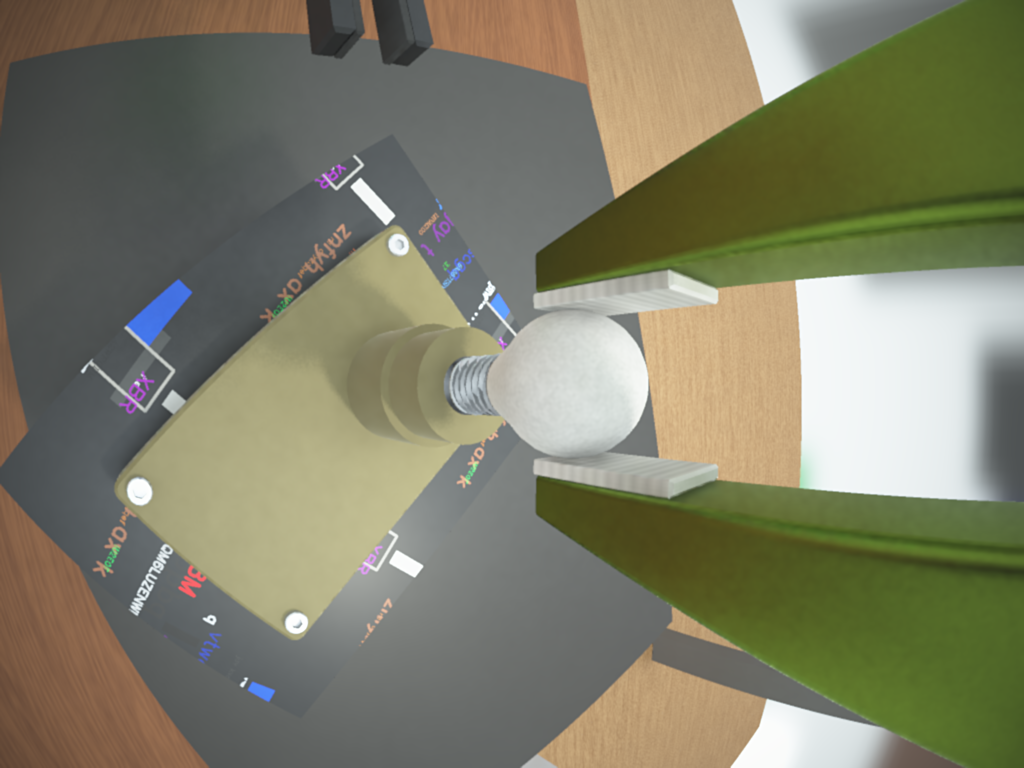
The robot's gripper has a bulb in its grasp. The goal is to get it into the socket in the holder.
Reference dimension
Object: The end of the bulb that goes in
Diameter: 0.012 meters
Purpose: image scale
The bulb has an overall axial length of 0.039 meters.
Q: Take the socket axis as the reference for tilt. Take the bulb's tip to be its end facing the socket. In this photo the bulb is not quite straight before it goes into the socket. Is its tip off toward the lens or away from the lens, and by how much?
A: Toward the lens, 2°
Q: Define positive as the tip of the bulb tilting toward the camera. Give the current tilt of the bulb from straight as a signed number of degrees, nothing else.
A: 2
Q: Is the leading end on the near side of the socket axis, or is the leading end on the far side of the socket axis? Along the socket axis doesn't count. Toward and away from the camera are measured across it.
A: Near side
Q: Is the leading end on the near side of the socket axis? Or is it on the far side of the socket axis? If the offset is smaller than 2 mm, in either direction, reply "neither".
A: Near side
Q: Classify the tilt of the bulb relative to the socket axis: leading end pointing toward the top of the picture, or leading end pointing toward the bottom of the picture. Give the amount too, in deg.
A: 1° down
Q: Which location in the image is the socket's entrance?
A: (468, 385)
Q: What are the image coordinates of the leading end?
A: (471, 385)
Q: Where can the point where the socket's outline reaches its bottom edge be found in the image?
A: (468, 415)
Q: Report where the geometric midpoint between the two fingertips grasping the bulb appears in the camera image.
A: (563, 384)
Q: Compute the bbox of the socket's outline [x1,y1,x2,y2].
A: [443, 356, 491, 415]
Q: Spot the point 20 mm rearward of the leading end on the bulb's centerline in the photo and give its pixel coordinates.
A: (543, 384)
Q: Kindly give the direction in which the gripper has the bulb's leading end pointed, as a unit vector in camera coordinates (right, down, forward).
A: [-0.69, 0.01, 0.73]
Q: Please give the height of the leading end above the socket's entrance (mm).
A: 5
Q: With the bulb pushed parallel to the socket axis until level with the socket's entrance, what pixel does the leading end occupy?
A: (457, 385)
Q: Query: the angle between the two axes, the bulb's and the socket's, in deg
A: 2
